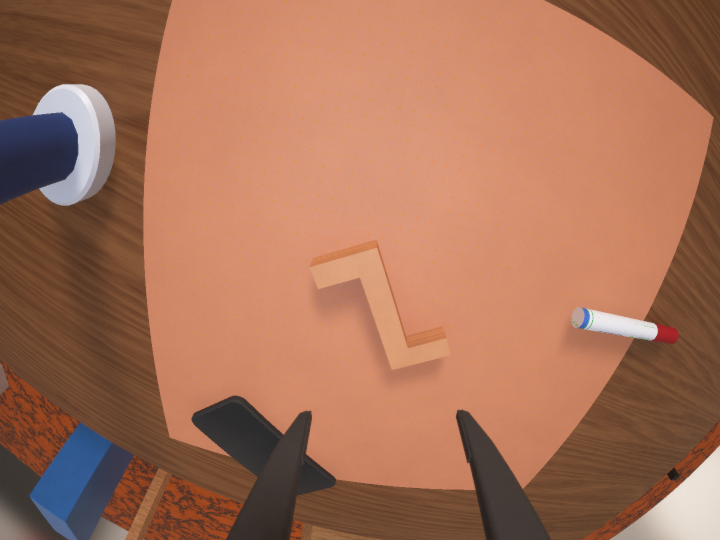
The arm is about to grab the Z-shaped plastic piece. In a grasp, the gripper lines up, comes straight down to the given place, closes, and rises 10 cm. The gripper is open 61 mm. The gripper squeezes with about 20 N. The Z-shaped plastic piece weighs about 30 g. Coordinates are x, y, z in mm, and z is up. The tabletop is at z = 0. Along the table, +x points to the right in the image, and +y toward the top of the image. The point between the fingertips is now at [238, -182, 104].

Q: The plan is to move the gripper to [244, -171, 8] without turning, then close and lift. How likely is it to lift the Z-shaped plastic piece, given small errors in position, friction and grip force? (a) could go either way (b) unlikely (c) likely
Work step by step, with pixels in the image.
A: Open fingertips: [341, 288] and [436, 288]
Their height above the table: 8 mm
Way in: clear.
The fingers overlap it by 7 mm from their tips.
Width at the pads: 16 mm
Once gripped, the pads press on it about 10° from head-on.
Weight: about 30 g
Center of mass: [384, 309], 16 mm horizontally from the middle of where it's gripped
The pads can hold that.
Answer: c

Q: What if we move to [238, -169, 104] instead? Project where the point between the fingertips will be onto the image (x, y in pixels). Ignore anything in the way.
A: [387, 392]

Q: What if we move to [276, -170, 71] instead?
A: [461, 345]

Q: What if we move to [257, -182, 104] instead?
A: [430, 414]

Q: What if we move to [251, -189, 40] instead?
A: [403, 341]
